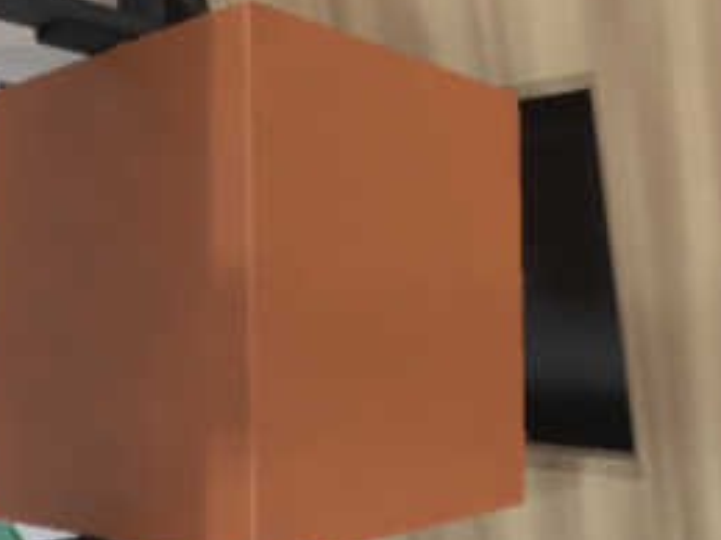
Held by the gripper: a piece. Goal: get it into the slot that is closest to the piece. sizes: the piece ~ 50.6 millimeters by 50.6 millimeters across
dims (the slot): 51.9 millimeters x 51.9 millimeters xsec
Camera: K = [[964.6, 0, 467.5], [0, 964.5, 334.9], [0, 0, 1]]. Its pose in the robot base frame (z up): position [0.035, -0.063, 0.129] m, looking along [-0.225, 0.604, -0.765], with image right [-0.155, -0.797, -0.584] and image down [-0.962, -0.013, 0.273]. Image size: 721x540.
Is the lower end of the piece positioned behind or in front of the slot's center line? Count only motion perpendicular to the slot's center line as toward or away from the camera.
Behind

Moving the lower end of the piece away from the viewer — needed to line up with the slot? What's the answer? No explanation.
No

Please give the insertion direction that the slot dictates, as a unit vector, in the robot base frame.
[0.00, 0.00, -1.00]

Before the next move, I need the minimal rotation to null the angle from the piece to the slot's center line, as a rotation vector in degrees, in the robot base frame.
[0, -16, 0]

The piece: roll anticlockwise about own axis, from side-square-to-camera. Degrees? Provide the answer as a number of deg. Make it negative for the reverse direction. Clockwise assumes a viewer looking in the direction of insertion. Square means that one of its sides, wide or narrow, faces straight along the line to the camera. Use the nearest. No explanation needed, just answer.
4

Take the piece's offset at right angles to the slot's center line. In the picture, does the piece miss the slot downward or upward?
It misses upward in the picture.

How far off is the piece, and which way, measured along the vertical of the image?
1.9 mm toward the top

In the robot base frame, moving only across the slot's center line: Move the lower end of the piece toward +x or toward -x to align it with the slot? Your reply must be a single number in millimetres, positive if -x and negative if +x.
1.2

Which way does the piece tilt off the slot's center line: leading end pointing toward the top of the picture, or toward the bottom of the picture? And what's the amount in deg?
Down, 16°

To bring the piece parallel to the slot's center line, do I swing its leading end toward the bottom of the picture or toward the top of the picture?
Up

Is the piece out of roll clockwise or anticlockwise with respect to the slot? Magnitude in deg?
Anticlockwise, 2°

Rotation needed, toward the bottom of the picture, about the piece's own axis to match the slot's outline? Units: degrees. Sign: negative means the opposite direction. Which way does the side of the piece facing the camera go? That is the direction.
2

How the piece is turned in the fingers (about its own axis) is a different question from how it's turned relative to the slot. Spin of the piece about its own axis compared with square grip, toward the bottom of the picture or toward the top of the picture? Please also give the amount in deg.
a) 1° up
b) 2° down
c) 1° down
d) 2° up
d

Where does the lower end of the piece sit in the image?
[373, 306]

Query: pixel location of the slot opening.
[454, 289]

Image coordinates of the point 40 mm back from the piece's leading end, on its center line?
[116, 296]

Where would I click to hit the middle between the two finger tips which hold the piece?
[216, 300]

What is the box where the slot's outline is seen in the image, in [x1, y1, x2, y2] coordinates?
[301, 88, 630, 466]

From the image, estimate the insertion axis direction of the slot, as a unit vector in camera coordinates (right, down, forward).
[0.58, -0.27, 0.76]

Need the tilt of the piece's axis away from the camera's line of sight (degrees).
43°

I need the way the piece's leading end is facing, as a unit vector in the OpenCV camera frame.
[0.61, 0.00, 0.79]

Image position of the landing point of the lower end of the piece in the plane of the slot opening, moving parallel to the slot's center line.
[438, 282]

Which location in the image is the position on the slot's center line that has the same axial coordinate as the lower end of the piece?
[390, 315]

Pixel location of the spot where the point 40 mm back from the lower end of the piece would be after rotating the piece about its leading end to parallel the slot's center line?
[129, 399]
